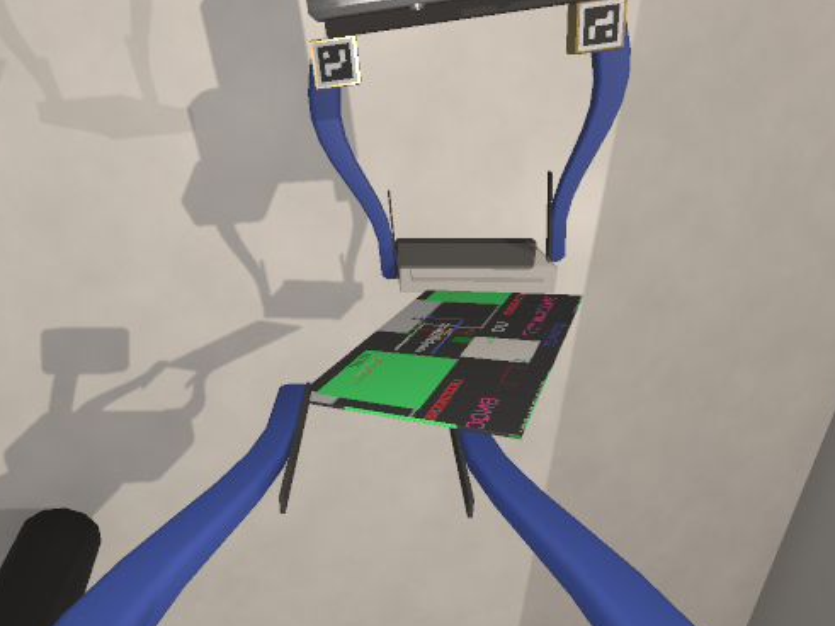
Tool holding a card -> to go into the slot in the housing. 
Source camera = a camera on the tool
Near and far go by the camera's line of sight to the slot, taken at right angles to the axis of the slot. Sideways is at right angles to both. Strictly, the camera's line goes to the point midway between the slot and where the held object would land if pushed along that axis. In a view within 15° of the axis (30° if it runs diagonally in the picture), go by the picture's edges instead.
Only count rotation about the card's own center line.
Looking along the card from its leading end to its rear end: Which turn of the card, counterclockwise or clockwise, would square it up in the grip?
Counterclockwise
